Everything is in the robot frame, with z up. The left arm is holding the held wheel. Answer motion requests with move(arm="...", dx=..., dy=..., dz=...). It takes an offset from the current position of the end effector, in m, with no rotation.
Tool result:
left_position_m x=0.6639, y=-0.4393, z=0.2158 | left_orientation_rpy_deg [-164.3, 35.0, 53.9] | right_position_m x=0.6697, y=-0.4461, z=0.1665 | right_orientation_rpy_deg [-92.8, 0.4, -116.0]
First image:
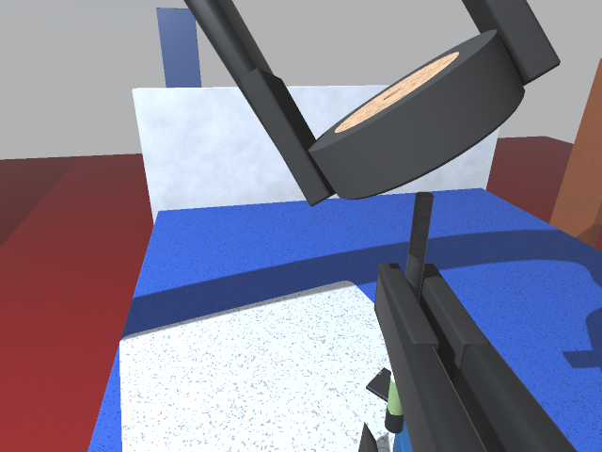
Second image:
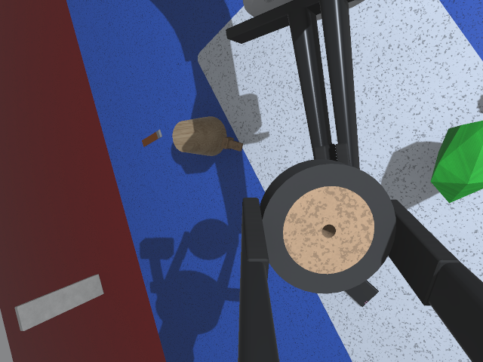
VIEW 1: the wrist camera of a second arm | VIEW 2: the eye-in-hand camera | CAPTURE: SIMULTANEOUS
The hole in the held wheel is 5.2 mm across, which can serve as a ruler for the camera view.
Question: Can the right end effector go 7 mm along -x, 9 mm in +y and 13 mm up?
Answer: move(arm="right", dx=-0.0070, dy=0.0090, dz=0.0130)
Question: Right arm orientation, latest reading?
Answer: [-92.8, 0.4, -116.0]
